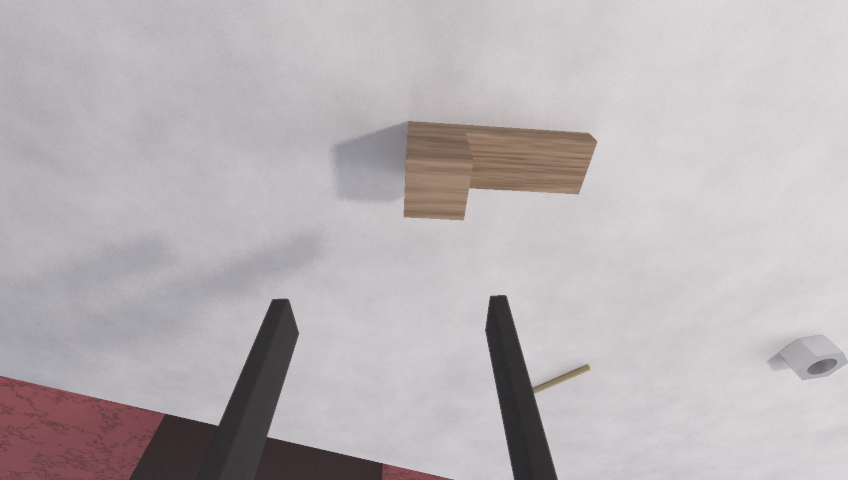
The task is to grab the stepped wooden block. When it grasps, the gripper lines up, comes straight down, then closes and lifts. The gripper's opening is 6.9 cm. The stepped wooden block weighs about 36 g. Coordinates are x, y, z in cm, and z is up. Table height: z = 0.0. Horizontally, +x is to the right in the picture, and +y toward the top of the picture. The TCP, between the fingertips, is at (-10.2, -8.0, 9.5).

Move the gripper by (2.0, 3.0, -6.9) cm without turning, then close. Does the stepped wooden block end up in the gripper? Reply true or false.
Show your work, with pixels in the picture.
Open fingertips: (364, 158) and (514, 157)
Their height above the table: 2.7 cm
Way in: clear.
The fingers overlap it by 1.7 cm from their tips.
Width at the pads: 2.8 cm
Once gripped, the pads press on it head-on.
Weight: about 36 g
Center of mass: (470, 165), 2.1 cm horizontally from the middle of where it's gripped
The pads can hold that.
Answer: true

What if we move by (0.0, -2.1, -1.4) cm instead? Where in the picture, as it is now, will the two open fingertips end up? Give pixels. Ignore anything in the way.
(313, 327) and (477, 324)

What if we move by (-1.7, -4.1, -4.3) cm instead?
(299, 309) and (433, 306)

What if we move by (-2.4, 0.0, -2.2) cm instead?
(250, 275) and (420, 273)

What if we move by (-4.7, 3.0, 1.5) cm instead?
(90, 283) and (339, 279)

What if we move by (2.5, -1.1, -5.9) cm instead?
(379, 242) and (516, 240)

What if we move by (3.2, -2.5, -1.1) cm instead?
(388, 336) and (552, 333)

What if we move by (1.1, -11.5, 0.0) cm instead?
(358, 463) and (486, 460)
